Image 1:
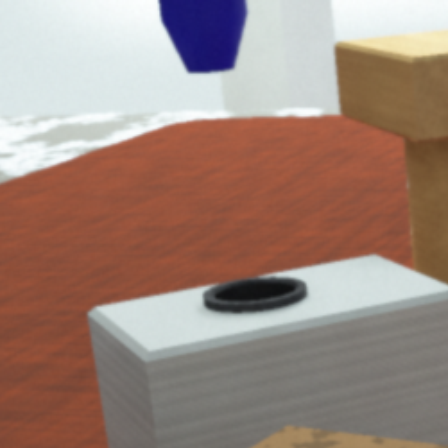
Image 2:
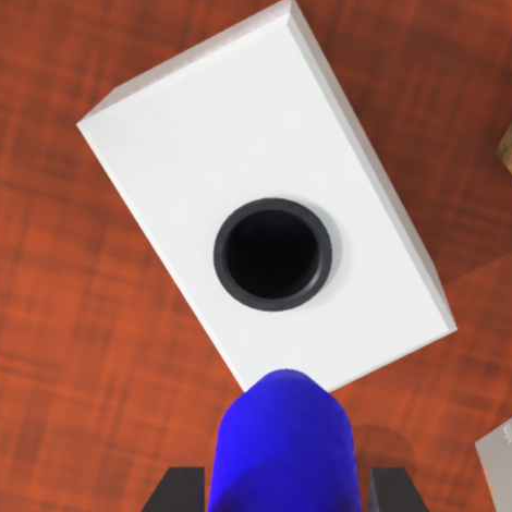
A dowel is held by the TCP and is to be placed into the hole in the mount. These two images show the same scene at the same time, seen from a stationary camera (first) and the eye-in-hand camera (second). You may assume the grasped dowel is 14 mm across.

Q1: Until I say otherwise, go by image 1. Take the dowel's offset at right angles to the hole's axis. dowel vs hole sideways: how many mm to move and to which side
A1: 2.9 mm, right
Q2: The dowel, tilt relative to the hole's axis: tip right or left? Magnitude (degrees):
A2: 0°
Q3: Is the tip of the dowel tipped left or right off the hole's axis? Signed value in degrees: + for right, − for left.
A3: 0
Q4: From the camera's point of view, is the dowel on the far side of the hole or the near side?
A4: The near side
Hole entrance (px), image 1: (254, 289)
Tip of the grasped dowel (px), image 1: (211, 70)
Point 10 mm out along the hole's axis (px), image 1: (248, 232)
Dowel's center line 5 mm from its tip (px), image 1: (207, 38)
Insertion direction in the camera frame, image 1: [0.07, 0.93, 0.35]
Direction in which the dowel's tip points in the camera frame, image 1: [0.07, 0.93, 0.36]
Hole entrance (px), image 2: (272, 257)
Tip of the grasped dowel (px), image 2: (285, 399)
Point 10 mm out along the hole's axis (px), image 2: (270, 283)
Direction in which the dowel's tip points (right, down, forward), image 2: [-0.08, -0.29, 0.95]
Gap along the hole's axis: 37.7 mm
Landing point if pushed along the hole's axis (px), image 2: (290, 272)
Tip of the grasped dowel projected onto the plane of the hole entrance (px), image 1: (238, 294)
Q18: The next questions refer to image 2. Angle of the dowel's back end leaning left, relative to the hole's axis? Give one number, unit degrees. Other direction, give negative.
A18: -1
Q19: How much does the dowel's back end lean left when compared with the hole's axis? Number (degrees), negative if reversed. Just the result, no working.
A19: -1
